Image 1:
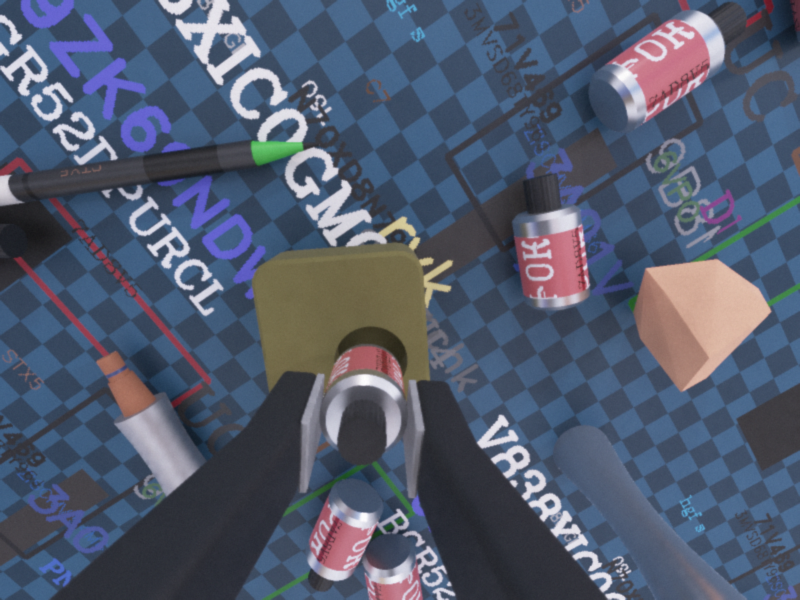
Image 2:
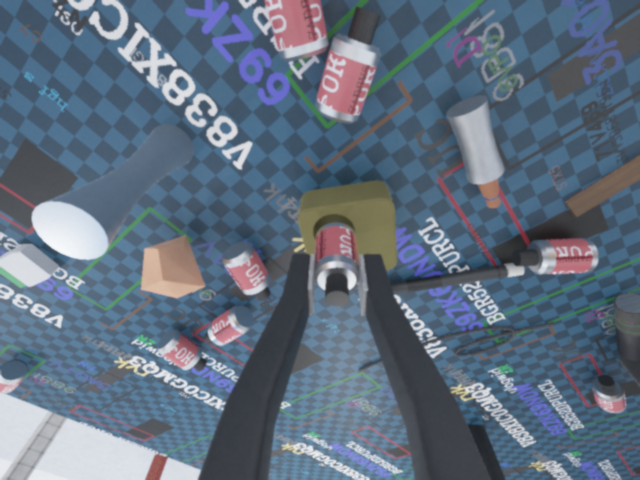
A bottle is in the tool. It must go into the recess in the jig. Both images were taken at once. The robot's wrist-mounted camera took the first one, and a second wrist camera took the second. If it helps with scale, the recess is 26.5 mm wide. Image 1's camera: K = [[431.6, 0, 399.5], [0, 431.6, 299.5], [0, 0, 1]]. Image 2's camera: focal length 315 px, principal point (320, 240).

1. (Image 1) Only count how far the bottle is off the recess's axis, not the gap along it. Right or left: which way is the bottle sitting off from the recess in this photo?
left

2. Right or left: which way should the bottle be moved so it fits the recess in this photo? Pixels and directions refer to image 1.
right

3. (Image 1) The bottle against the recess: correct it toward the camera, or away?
toward the camera

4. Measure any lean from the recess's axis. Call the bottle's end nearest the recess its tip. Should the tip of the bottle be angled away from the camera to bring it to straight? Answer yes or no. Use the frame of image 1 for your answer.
no

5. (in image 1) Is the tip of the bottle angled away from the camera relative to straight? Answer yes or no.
yes
